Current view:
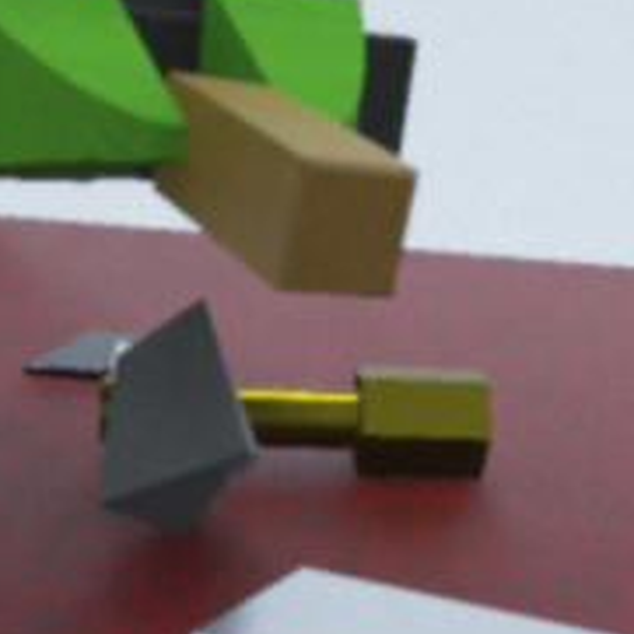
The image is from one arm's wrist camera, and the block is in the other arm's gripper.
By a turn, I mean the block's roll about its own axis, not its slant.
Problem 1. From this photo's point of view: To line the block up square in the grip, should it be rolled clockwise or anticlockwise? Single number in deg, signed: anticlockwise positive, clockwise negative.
+4
